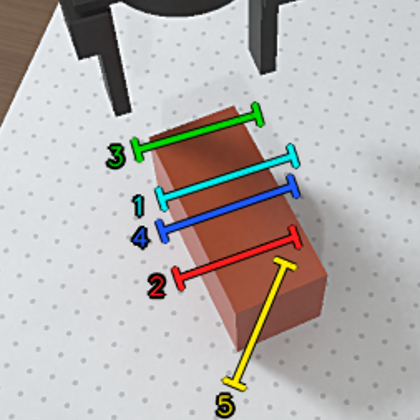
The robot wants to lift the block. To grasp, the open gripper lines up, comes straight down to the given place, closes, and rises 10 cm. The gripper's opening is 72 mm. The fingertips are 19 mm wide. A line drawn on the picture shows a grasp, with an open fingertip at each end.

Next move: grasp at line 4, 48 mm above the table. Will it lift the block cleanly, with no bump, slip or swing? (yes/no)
yes
